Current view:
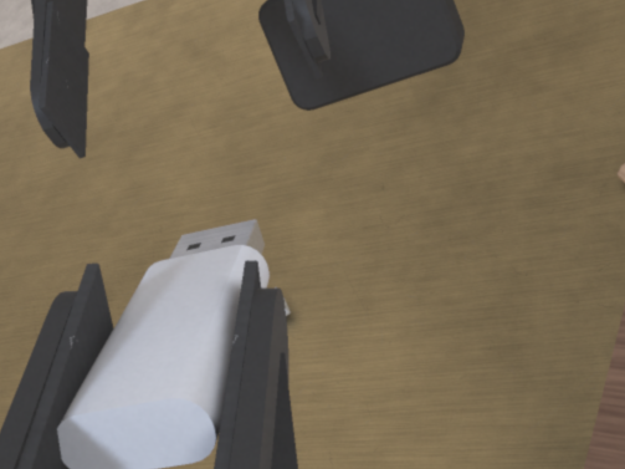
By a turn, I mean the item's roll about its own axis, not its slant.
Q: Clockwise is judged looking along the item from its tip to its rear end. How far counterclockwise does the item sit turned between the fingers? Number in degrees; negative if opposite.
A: -12.7
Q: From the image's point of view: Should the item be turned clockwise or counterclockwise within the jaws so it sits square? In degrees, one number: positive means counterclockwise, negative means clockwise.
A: -12.7
